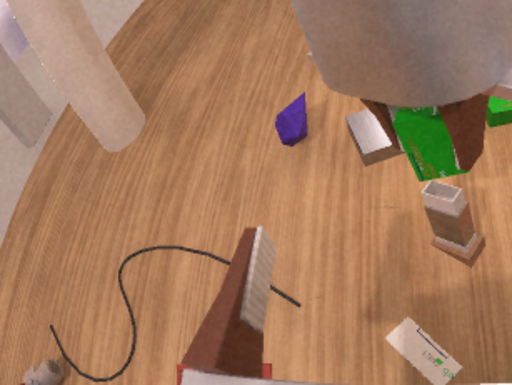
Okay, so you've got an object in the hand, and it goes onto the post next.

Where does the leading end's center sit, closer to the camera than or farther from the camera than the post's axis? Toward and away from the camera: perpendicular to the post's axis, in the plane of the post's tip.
Farther

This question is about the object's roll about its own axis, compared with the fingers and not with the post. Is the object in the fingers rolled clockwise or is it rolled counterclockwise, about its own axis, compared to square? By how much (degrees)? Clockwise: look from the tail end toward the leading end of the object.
Counterclockwise, 29°

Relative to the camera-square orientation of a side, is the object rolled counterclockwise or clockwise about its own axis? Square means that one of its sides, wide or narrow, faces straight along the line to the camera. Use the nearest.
Clockwise

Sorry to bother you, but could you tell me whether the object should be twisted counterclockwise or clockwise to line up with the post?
Clockwise

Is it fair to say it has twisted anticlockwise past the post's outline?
Yes

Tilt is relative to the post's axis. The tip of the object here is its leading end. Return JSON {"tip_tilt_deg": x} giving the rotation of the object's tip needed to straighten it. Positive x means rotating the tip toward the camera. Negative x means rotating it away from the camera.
{"tip_tilt_deg": -4}

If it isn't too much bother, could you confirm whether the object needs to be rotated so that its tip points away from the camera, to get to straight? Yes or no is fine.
Yes

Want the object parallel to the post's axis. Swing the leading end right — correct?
No

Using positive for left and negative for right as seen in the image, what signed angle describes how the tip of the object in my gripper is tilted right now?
-4°
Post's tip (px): (441, 190)
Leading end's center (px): (445, 167)
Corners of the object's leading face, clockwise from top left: (422, 162), (470, 152), (470, 172), (419, 182)
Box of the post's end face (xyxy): [420, 179, 462, 202]
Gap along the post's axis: 11.6 mm
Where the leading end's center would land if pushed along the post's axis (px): (450, 184)
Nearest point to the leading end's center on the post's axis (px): (435, 173)
